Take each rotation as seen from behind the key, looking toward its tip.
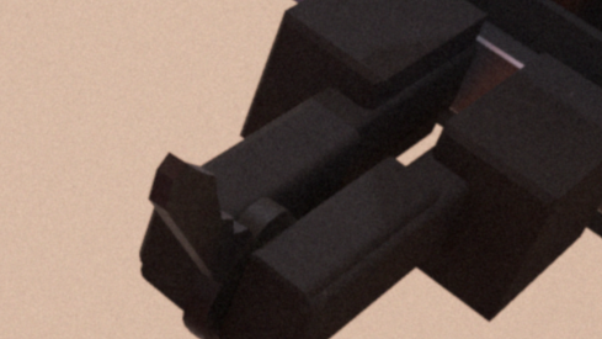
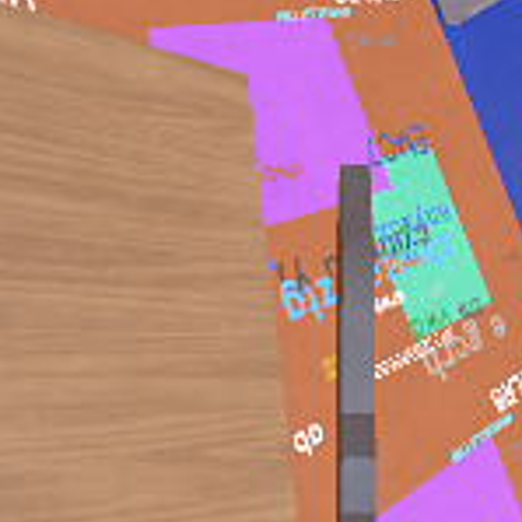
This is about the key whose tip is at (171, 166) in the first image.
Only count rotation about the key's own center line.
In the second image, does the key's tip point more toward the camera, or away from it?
away
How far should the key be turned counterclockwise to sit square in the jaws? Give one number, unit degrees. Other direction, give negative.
5
